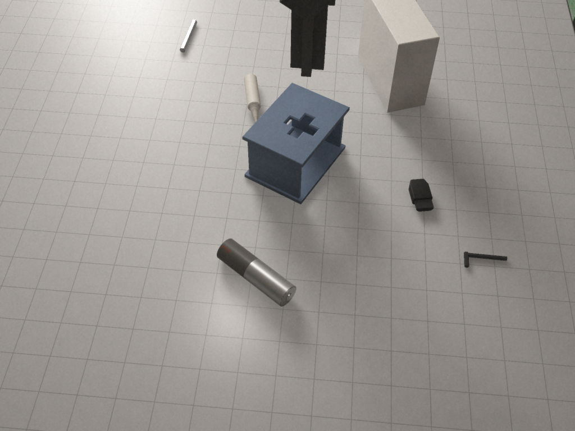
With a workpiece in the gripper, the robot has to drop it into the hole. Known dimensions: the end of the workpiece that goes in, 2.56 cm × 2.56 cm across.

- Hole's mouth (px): (301, 125)
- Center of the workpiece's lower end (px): (307, 66)
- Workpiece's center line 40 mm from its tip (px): (309, 23)
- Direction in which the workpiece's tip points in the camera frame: [-0.01, 0.61, 0.79]
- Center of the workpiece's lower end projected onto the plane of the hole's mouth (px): (305, 109)
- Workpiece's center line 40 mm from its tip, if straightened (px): (309, 23)
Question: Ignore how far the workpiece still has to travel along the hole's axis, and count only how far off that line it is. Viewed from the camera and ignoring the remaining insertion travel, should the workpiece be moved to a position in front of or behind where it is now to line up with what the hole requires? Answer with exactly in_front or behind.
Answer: in_front
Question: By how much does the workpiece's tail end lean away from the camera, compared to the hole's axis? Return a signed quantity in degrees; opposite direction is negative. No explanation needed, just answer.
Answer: 0
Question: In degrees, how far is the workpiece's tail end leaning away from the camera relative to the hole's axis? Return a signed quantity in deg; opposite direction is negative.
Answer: 0
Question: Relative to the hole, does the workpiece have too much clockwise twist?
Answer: No.
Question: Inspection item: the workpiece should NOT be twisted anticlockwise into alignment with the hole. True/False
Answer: True
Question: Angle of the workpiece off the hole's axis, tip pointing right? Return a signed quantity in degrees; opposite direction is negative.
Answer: 0
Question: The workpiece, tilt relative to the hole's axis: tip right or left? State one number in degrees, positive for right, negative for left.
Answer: 0
